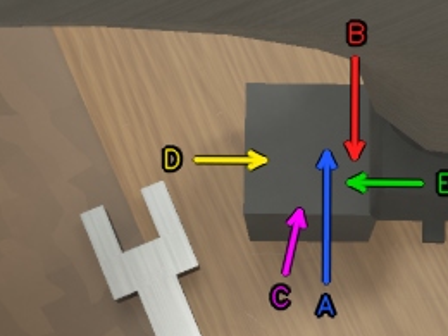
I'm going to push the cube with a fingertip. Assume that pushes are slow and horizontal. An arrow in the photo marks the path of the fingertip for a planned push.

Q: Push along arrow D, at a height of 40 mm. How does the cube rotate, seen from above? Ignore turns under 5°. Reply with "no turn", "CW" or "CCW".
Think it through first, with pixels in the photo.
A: The push goes from (196, 159) to (264, 160).
In the photo, it goes mostly right.
The center of mass is at (310, 167). Projected to the push's height, it's at (310, 161).
The push's line passes through the center of mass.
Pushing right, through the center of mass, slides it with almost no turn.
Answer: no turn
